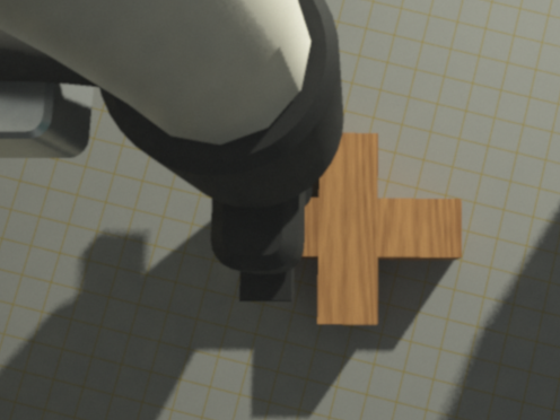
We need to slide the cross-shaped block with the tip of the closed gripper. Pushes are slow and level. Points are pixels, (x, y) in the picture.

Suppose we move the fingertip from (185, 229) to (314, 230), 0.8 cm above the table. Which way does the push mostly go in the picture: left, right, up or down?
right

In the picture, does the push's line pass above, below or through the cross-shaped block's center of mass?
Through it

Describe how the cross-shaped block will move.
It slides along with almost no turn.
